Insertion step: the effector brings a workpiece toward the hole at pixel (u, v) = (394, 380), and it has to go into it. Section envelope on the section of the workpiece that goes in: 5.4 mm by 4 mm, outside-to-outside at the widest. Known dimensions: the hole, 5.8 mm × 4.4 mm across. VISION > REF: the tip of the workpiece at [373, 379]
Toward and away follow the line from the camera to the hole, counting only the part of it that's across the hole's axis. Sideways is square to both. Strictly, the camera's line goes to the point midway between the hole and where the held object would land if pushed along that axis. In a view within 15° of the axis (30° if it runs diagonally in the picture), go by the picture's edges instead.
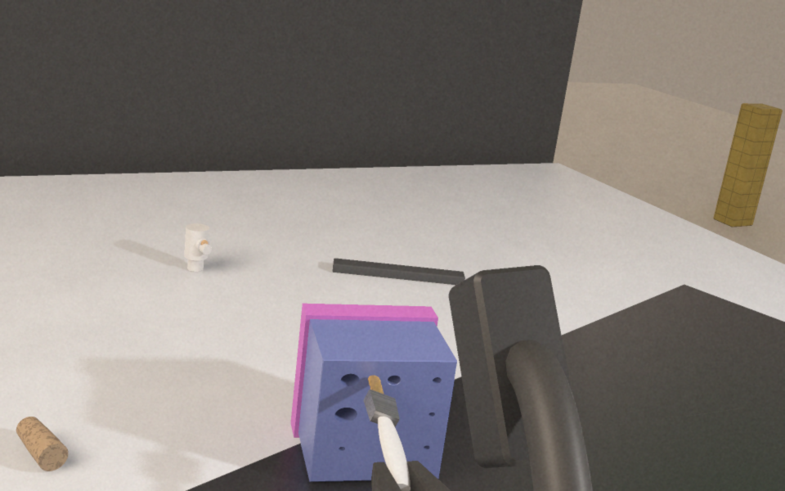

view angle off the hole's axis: 31.5°
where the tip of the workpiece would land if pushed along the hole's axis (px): [373, 377]
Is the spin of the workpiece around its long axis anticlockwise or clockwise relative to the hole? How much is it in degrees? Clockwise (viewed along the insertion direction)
clockwise, 19.6°
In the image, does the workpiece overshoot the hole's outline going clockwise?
Yes.
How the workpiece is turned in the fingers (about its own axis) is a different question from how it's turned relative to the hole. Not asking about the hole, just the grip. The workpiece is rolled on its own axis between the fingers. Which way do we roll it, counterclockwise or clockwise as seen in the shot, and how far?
Counterclockwise, 19.6°
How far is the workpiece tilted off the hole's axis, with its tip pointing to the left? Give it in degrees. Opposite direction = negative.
-3.7
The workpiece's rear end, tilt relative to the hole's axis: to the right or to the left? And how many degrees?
left, 3.7°
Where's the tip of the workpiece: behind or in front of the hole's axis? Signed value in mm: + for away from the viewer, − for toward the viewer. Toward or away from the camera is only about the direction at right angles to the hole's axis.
-5.5
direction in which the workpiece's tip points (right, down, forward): [-0.16, -0.36, 0.92]
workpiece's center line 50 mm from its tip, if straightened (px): [399, 442]
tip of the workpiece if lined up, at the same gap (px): [394, 382]
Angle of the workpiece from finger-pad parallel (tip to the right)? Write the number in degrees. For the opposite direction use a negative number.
+5.4
